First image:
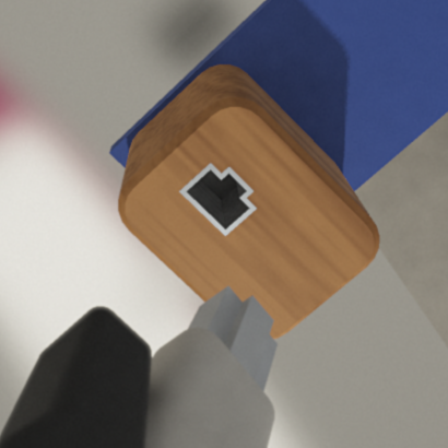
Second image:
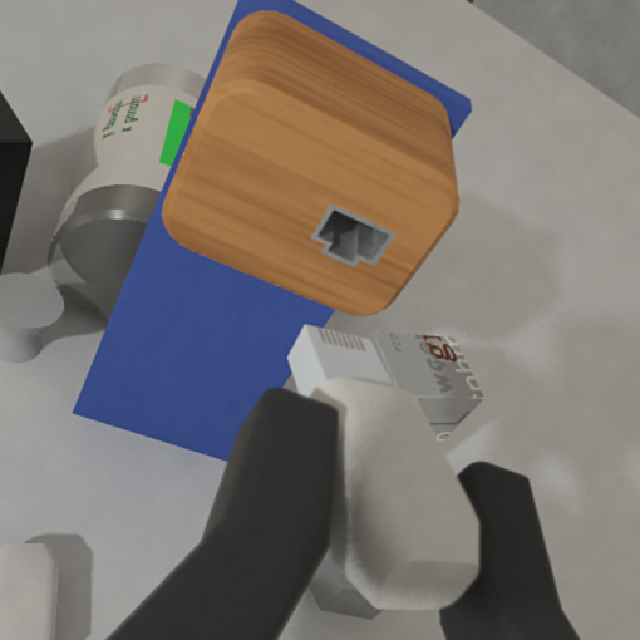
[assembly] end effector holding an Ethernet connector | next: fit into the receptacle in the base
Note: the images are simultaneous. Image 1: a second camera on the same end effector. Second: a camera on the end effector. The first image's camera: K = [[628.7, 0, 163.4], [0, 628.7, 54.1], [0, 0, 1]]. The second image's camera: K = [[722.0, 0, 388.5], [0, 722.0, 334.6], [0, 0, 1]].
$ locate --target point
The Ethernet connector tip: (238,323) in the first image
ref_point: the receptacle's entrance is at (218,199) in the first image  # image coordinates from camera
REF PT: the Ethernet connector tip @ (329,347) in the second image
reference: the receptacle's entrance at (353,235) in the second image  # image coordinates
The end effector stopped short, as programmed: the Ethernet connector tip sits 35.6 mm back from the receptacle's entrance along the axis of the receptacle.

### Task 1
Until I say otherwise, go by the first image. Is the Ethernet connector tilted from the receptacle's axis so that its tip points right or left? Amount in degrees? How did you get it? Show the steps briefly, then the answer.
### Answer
Tip at (238,323)
20 mm back along its center line: (202,410)
If it were straight, that would be at (252,420)
The difference has a component of 47.9 px left
At about 7.73 px/mm, that's 47.9 / 7.73 = 6.2 mm
Its back end leans asin(6.2 / 20) = 18° that way, so its tip points right
Final answer: 18° right

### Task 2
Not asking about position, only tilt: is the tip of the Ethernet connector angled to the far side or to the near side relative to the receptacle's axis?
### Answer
far side

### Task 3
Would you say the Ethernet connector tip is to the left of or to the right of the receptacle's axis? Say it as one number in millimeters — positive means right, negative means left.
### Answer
0.4

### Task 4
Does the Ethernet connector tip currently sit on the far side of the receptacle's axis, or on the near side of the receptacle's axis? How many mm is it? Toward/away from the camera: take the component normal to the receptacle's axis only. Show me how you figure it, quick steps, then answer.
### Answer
The first image: tip at (238,323), receptacle at (218,199)
The second image: tip at (329,347), receptacle at (353,235)
Let g be the gap along the axis, d the offset away from the first image's camera, and s the offset to the right in the first image
s ≈ 0.4 mm
In the first image it looks 19.5 mm out along the axis: 0.42 g + 0.91 d = 19.5
In the second image it looks 17.5 mm out along the axis: 0.59 g - 0.71 d + 0.39 s = 17.5
Solving: g = 35.5 mm, d = 5.1 mm
Final answer: 5.1 mm to the far side
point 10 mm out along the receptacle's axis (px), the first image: (221,221)
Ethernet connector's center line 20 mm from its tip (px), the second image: (366,438)
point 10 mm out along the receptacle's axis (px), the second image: (351,267)
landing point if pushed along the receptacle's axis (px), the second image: (339,217)
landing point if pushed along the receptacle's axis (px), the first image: (223,221)
